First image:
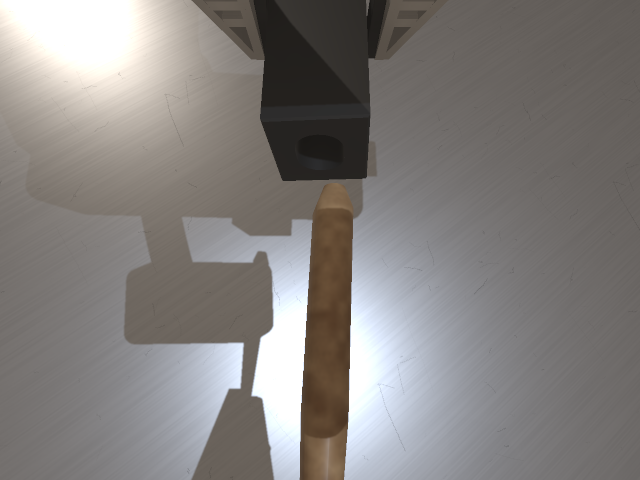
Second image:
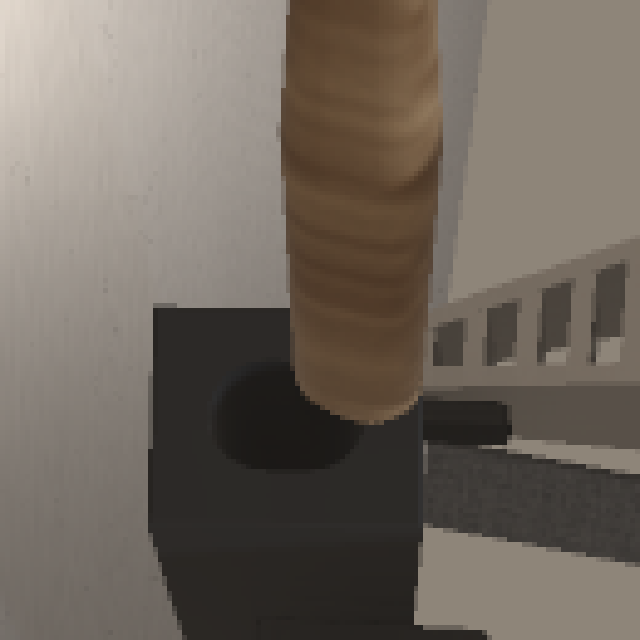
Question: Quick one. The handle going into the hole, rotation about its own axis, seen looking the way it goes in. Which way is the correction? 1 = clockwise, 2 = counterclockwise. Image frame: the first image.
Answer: 2
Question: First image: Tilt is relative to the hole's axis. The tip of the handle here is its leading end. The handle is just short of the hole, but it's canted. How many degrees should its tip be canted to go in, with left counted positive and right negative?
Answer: +2°
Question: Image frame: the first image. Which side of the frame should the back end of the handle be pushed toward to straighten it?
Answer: Right
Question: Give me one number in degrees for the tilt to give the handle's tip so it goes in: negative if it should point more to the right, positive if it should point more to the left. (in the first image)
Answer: +2°
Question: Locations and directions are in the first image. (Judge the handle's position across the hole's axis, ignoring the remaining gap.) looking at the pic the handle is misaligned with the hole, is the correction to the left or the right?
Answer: to the left
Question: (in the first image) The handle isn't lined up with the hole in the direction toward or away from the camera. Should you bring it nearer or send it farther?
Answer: Farther
